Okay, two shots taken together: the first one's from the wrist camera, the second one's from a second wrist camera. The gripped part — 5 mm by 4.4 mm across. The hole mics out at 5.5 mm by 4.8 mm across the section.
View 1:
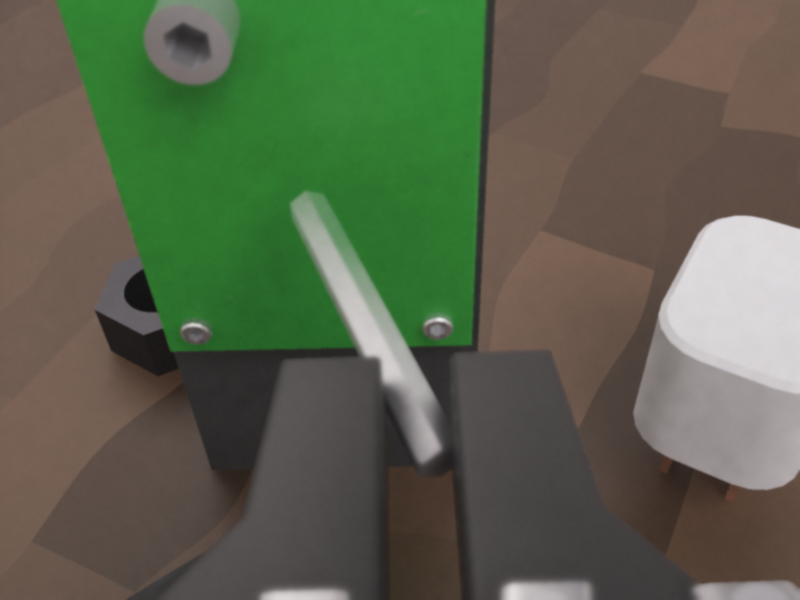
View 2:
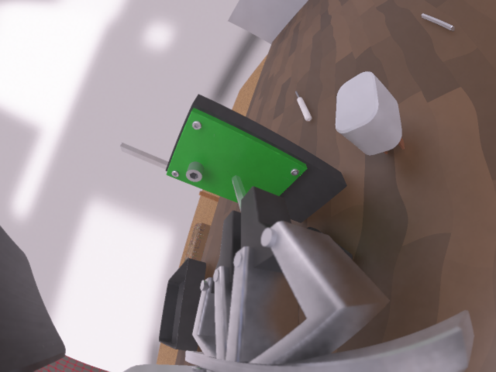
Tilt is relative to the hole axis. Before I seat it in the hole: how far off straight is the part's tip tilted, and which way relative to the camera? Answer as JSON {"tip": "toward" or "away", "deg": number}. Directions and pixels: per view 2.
{"tip": "away", "deg": 21}
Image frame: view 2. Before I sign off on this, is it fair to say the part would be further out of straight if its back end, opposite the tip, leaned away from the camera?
No
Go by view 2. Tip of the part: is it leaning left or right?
Left.
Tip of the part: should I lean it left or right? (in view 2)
Right.
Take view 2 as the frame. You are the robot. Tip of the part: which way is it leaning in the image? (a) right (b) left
b
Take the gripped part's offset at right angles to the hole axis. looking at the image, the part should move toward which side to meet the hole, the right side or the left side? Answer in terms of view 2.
the left side
